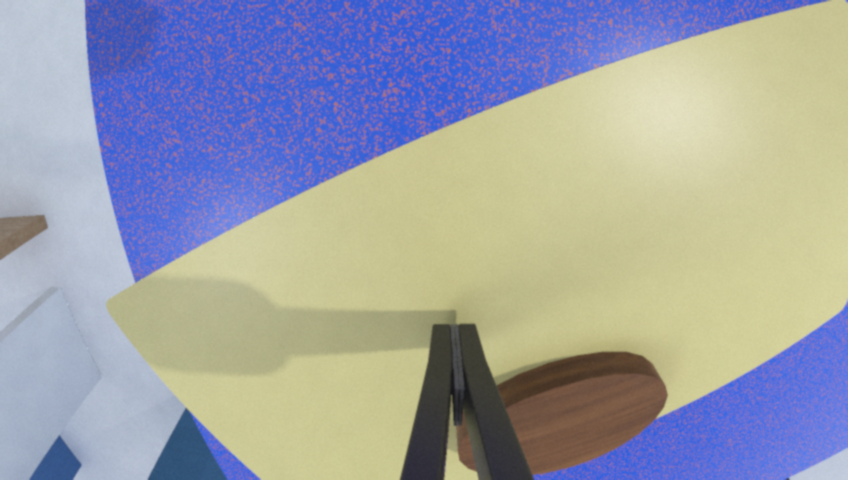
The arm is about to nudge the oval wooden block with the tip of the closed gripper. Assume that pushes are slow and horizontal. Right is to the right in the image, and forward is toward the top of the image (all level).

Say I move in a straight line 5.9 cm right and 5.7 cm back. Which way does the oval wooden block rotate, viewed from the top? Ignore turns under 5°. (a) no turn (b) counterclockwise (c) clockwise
a

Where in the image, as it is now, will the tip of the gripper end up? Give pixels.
(554, 416)

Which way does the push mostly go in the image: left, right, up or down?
right

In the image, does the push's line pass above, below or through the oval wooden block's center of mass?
Through it

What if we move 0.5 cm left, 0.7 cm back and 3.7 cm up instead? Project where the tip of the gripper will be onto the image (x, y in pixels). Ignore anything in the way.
(443, 414)

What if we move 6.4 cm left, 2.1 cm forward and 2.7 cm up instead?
(294, 341)
